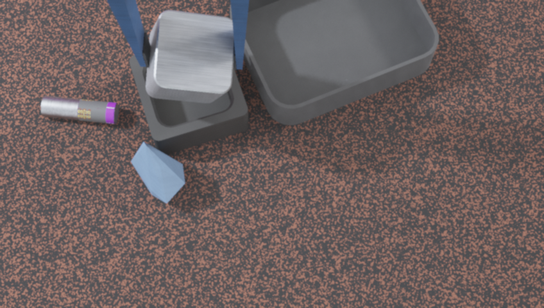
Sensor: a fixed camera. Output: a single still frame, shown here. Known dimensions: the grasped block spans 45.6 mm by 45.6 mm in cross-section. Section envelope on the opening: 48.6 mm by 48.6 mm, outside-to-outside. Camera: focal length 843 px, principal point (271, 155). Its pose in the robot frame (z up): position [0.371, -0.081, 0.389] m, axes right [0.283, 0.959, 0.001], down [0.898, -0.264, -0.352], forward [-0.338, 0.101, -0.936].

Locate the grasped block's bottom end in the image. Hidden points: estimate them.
(183, 65)

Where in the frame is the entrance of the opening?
(187, 84)

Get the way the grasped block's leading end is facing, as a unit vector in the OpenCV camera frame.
[-0.25, 0.07, 0.97]

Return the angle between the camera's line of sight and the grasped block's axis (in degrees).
12.9°

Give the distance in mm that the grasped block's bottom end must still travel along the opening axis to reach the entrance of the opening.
24.3 mm

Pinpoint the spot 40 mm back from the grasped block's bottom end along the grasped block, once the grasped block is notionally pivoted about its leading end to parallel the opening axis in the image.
(177, 34)

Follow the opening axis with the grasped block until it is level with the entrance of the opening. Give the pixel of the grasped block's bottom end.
(187, 82)

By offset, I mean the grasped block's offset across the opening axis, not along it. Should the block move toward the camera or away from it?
toward

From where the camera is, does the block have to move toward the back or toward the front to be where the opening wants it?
front

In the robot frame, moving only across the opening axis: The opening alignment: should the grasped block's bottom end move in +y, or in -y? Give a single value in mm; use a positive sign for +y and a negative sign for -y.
0.0

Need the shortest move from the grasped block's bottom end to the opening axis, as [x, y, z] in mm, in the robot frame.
[2.1, 0.0, 0.0]

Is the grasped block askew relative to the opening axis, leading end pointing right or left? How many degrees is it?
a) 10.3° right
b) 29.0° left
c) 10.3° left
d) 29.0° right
c

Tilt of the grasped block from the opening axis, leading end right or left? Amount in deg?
Left, 10.3°

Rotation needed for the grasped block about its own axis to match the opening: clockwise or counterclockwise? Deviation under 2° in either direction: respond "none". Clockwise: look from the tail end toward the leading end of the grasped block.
Counterclockwise

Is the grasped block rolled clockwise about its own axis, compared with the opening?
Yes

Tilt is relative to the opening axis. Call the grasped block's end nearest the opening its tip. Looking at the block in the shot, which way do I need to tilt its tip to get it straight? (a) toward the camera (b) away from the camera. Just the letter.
a

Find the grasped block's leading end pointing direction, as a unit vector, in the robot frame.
[-0.34, -0.16, -0.93]
